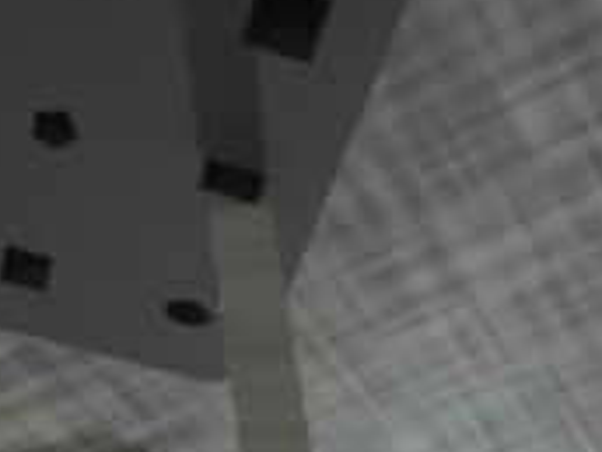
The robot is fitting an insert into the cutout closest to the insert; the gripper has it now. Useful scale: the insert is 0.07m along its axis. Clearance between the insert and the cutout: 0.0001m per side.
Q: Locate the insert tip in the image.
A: [240, 221]
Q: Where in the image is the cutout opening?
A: [232, 182]
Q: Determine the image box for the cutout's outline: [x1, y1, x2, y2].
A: [197, 157, 267, 205]
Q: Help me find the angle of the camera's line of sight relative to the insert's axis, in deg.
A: 40°
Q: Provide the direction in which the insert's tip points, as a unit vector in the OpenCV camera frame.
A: [-0.11, -0.81, 0.57]
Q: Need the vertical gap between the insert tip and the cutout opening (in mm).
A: 3.6 mm
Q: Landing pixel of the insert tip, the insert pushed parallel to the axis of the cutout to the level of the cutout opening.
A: [242, 204]
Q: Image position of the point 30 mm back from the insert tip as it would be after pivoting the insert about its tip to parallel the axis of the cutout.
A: [222, 380]
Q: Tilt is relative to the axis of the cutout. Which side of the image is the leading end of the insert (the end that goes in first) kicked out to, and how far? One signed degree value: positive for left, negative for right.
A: 10°
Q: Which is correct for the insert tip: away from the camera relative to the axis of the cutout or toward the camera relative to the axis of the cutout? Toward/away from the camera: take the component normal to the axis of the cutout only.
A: away
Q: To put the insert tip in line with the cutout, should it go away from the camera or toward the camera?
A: toward
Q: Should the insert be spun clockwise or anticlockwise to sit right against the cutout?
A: clockwise
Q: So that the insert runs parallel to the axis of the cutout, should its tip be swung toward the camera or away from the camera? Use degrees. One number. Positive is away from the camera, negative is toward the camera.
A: +1
